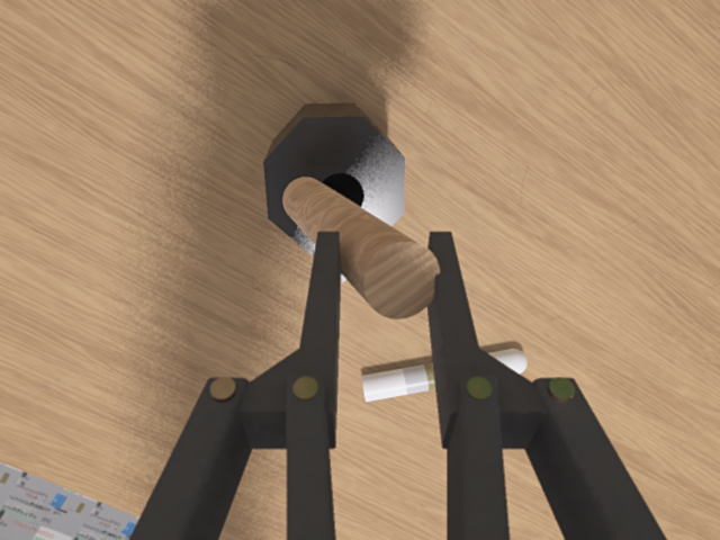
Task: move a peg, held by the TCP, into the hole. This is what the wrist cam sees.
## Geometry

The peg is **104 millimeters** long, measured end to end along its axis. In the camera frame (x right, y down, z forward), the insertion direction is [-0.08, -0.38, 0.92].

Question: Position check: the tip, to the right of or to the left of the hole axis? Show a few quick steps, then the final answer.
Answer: Tip at [305, 199], hole at [340, 196]
Gap along the axis ≈ 39.6 mm
Pushed straight in, it lands at [306, 177]
Its miss has a component of 33.7 px to the left
Scale that way ≈ 2.17 px/mm
Offset = 33.7 / 2.17 = 15.5 mm
So: left
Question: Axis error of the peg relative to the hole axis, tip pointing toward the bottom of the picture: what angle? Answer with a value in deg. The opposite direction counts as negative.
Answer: 5
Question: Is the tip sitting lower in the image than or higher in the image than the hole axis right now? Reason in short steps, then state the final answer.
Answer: Tip at [305, 199], hole at [340, 196]
Gap along the axis ≈ 39.6 mm
Pushed straight in, it lands at [306, 177]
Its miss has a component of 19.4 px toward the top of the picture
Scale that way ≈ 2.13 px/mm
Offset = 19.4 / 2.13 = 9.1 mm
So: higher
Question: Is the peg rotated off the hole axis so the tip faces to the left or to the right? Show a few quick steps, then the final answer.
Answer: Tip at [305, 199]
50 mm back along its center line: [338, 227]
If it were straight, that would be at [303, 242]
The difference has a component of 35.8 px to the right
At about 3.25 px/mm, that's 35.8 / 3.25 = 11.0 mm
Its rear end leans asin(11.0 / 50) = 13° that way, so its tip points to the left
So: left
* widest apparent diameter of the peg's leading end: 45 px
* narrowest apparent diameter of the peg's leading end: 44 px
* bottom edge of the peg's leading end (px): [306, 222]
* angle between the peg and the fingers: 35°
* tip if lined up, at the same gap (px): [345, 221]
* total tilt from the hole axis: 14°
